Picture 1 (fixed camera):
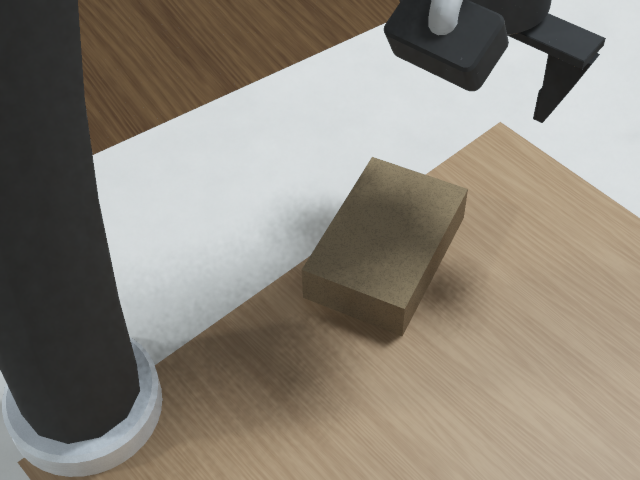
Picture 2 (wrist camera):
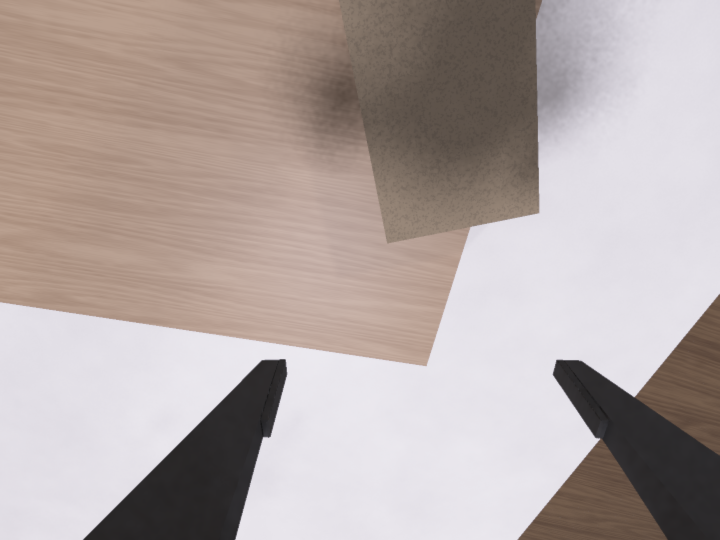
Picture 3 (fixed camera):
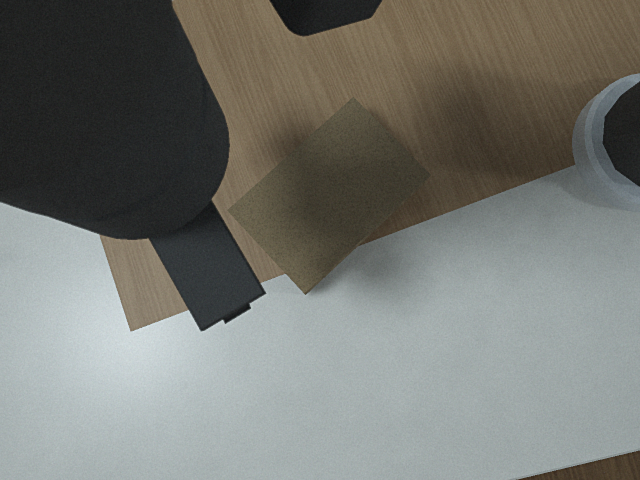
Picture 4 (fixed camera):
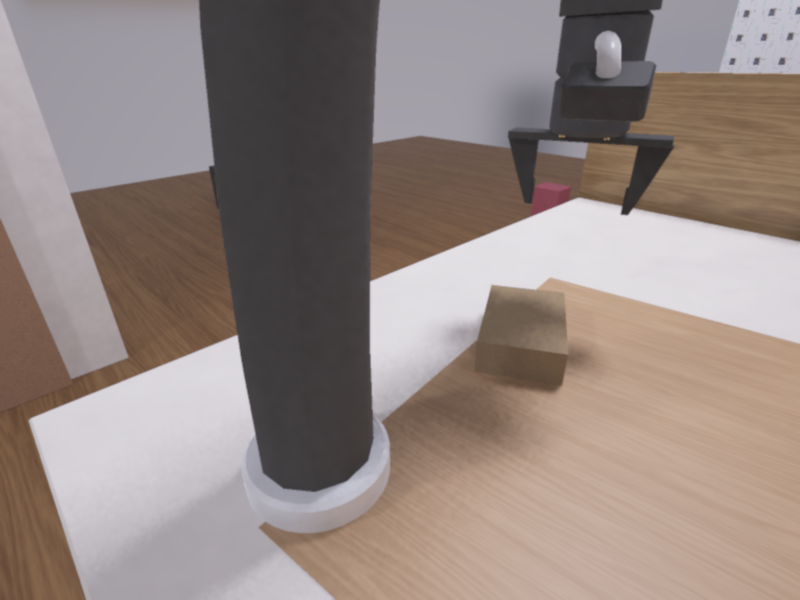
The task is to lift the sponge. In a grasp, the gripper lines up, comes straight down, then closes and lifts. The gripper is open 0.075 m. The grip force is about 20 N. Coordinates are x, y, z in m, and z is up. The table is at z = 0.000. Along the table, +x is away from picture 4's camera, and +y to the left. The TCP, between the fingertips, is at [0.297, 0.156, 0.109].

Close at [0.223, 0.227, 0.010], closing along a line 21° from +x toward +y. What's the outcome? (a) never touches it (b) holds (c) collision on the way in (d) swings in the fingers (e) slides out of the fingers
e
